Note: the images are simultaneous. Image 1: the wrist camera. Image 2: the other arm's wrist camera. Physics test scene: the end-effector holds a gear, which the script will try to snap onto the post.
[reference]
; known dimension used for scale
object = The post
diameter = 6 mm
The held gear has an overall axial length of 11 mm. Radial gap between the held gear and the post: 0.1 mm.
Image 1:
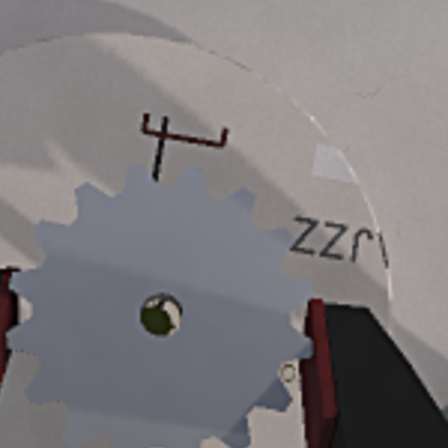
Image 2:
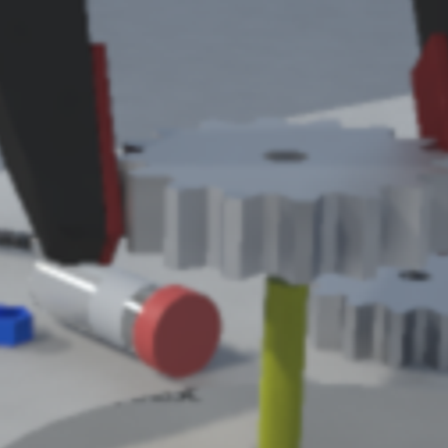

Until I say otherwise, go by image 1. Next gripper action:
Move the gear 1 mm left. Then guide it straight on.
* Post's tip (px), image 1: (153, 324)
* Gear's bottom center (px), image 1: (160, 319)
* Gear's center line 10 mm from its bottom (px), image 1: (161, 315)
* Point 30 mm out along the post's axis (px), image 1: (153, 309)
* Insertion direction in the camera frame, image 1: [-0.02, 0.18, 0.98]
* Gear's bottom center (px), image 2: (282, 233)
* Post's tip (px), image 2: (287, 279)
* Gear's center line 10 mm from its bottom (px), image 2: (285, 161)
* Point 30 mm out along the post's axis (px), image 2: (297, 60)
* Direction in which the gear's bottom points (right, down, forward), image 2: [0.02, 0.94, 0.33]
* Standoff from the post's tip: 7 mm
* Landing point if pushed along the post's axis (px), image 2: (280, 280)
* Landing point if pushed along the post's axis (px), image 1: (160, 322)

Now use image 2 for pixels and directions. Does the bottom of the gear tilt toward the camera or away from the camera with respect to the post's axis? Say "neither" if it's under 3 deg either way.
neither
